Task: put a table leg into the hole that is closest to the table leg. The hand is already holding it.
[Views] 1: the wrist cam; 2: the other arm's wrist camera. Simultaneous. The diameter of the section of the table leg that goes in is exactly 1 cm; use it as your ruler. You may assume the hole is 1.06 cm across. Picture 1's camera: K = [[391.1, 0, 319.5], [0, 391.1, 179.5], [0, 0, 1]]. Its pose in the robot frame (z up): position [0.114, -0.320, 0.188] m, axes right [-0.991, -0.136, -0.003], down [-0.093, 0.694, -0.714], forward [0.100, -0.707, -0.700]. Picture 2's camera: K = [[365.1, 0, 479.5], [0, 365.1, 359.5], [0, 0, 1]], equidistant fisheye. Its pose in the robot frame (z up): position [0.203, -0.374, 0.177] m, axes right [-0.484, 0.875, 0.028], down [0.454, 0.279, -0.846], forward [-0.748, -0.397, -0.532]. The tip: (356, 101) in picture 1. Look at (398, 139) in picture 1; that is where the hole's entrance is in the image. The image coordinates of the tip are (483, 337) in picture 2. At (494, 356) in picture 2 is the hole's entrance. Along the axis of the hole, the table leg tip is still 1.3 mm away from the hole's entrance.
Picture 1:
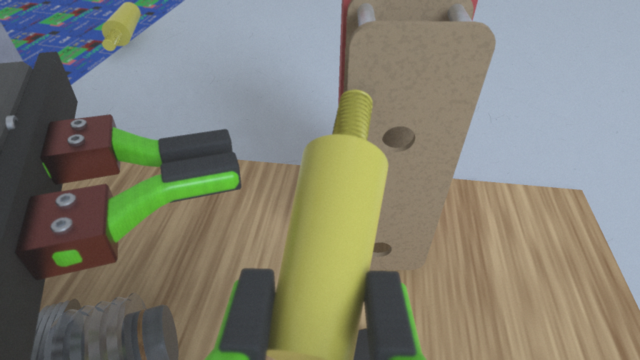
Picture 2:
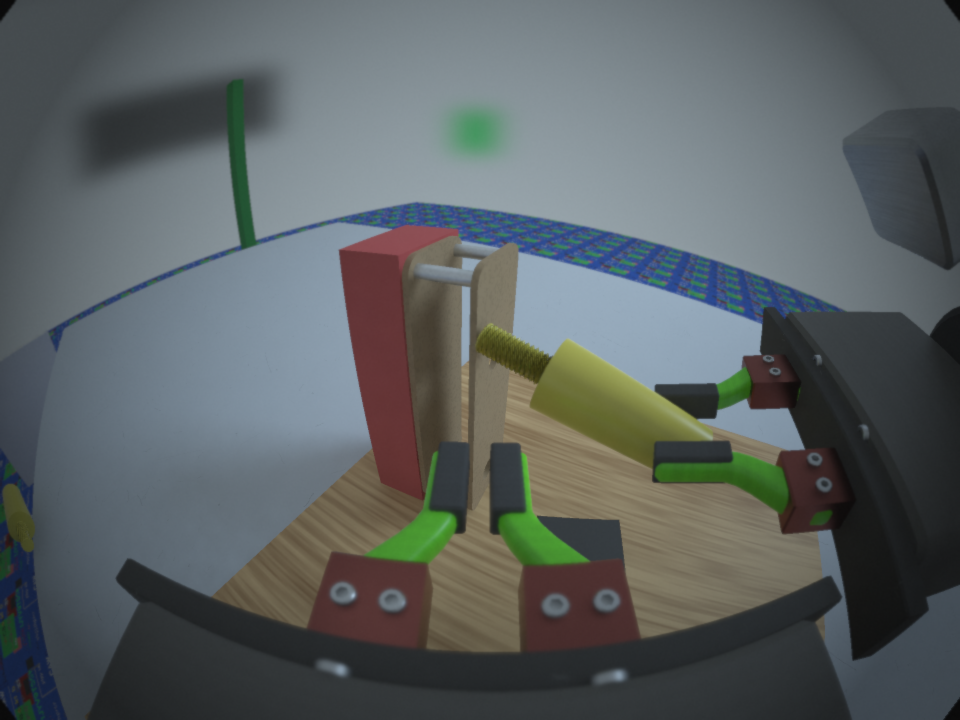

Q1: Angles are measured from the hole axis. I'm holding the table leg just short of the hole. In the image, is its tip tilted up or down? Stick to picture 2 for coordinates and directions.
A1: Up
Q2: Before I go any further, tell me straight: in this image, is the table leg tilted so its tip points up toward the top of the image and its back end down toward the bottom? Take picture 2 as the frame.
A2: Yes
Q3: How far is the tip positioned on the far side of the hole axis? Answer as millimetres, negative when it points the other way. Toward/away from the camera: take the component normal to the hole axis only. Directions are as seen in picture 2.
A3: -20
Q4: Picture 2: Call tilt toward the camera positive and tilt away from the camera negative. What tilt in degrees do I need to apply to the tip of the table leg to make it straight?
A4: +2°
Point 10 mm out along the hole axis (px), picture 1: (402, 160)
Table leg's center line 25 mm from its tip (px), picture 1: (343, 169)
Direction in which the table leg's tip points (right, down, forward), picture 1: [0.18, -0.82, 0.54]
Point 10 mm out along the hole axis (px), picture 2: (521, 362)
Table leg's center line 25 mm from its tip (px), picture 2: (556, 377)
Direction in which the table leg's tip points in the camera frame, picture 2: [-0.82, -0.47, 0.32]
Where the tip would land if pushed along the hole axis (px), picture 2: (479, 336)
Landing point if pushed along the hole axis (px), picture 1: (356, 98)
